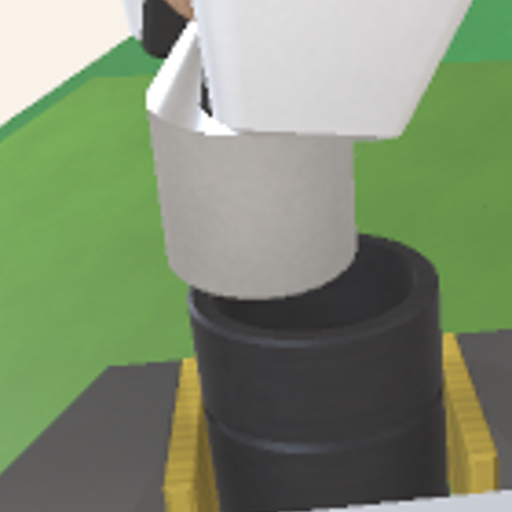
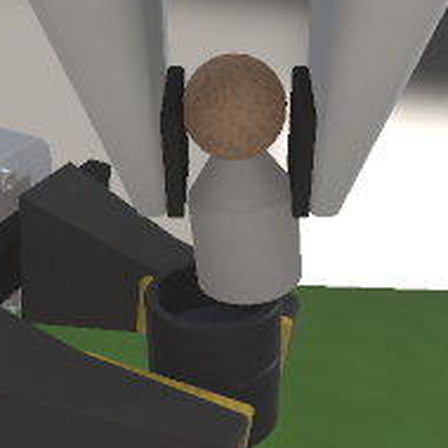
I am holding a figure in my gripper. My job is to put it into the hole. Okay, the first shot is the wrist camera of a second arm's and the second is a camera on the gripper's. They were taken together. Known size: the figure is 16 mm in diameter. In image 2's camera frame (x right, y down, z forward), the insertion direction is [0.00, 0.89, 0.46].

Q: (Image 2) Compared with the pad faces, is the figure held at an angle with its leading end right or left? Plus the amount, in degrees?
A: right, 5°
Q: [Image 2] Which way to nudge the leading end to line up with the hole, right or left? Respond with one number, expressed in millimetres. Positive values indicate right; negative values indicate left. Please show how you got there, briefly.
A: Leading end at [250, 277], hole at [213, 290]
Gap along the axis ≈ 0.8 mm
Pushed straight in, it lands at [250, 282]
Its miss has a component of 36.7 px right
Scale that way ≈ 6.54 px/mm
Offset = 36.7 / 6.54 = 5.6 mm
=> -5.6
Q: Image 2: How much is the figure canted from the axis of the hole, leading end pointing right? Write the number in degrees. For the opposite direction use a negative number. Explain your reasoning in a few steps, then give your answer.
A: Leading end at [250, 277]
30 mm back along its center line: [232, 86]
If it were straight, that would be at [252, 85]
The difference has a component of 19.9 px left
At about 7.45 px/mm, that's 19.9 / 7.45 = 2.7 mm
Its rear end leans asin(2.7 / 30) = 5° that way, so its leading end points right
=> 5
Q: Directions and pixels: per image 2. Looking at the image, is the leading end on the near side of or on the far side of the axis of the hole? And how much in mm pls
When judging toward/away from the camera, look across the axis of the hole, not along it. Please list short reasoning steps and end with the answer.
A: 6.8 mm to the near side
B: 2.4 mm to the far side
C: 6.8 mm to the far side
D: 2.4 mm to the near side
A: Image 2: leading end at [250, 277], hole at [213, 290]
Image 1: leading end at [263, 254], hole at [313, 281]
Let g be the gap along the axis, d the offset away from image 2's camera, and s the offset to the right in image 2
s ≈ 5.6 mm
In image 2 it looks 1.9 mm out along the axis: 0.85 g + 0.52 d - 0.02 s = 1.9
In image 1 it looks -4.0 mm across the axis (right is positive): -0.95 d - 0.31 s = -4.0
Solving: g = 0.9 mm, d = 2.4 mm
=> B
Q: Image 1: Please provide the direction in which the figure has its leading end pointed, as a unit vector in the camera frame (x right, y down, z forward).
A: [-0.02, 0.80, 0.60]
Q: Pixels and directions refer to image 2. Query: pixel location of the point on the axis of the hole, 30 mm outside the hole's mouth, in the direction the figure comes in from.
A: [210, 96]
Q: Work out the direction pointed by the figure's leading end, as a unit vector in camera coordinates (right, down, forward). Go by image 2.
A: [0.09, 0.88, 0.46]
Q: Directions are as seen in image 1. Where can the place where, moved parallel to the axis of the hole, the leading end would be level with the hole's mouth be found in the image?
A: [264, 262]
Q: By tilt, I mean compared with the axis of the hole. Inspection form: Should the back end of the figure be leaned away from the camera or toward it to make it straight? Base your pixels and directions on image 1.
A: The back end should be leaned 5° away from the camera.
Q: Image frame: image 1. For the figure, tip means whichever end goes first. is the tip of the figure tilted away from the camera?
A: yes
